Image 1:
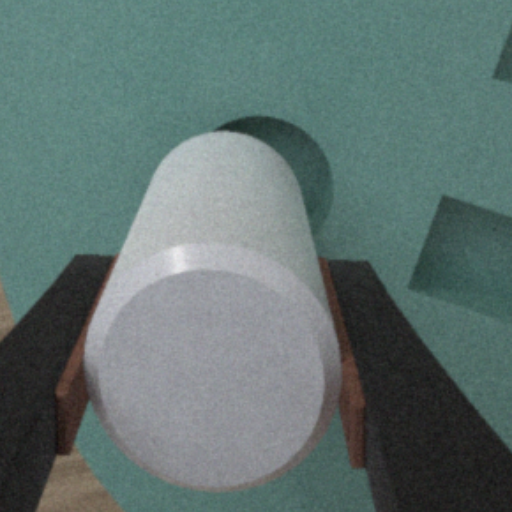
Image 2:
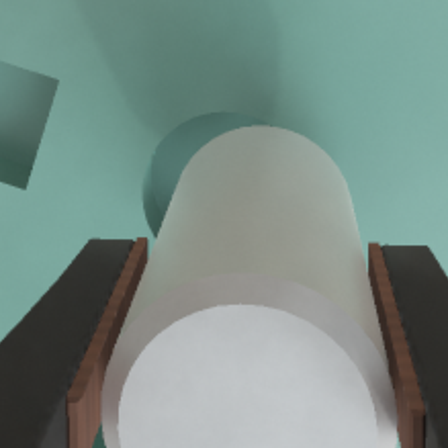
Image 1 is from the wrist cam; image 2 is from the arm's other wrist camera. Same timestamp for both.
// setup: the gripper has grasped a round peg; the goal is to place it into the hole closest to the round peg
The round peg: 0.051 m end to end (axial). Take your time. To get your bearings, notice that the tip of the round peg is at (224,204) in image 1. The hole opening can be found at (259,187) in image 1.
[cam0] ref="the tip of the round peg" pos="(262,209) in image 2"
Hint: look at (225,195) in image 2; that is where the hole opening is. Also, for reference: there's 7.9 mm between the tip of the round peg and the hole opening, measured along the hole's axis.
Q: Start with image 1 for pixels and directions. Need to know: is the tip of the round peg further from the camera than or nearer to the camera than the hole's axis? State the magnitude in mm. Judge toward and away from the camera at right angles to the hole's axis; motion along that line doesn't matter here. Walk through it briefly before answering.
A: Image 1: tip at (224,204), hole at (259,187)
Image 2: tip at (262,209), hole at (225,195)
Let g be the gap along the axis, d the offset away from image 1's camera, and s the offset to the right in image 1
s ≈ -5.3 mm
In image 1 it looks 3.0 mm out along the axis: 0.33 g + 0.94 d + 0.06 s = 3.0
In image 2 it looks 1.2 mm out along the axis: 0.27 g - 0.96 d + 0.04 s = 1.2
Solving: g = 7.9 mm, d = 0.8 mm
Final answer: 0.8 mm further
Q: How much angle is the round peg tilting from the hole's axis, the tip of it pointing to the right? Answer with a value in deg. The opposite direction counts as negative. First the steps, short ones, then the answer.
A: Tip at (224,204)
50 mm back along its center line: (210,371)
If it were straight, that would be at (194,395)
The difference has a component of 13.9 px to the right
At about 10.74 px/mm, that's 13.9 / 10.74 = 1.3 mm
Its rear end leans asin(1.3 / 50) = 1° that way, so its tip points to the left
Final answer: -1
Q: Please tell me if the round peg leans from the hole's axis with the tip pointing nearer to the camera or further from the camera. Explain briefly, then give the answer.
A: Tip at (224,204)
50 mm back along its center line: (210,371)
If it were straight, that would be at (194,395)
The difference has a component of 25.6 px nearer to the camera
At about 9.97 px/mm, that's 25.6 / 9.97 = 2.6 mm
Its rear end leans asin(2.6 / 50) = 3° that way, so its tip points further from the camera
Final answer: further
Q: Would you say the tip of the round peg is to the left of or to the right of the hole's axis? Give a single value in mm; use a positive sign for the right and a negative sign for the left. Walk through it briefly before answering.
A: Tip at (224,204), hole at (259,187)
Gap along the axis ≈ 7.9 mm
Pushed straight in, it lands at (227,188)
Its miss has a component of 32.1 px to the left
Scale that way ≈ 6.01 px/mm
Offset = 32.1 / 6.01 = 5.3 mm
Final answer: -5.3
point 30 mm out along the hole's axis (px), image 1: (256,265)
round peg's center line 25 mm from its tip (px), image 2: (256,288)
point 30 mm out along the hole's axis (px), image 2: (215,269)
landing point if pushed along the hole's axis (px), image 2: (262,193)
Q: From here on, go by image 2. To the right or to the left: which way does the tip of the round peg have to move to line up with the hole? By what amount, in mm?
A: 5.4 mm left
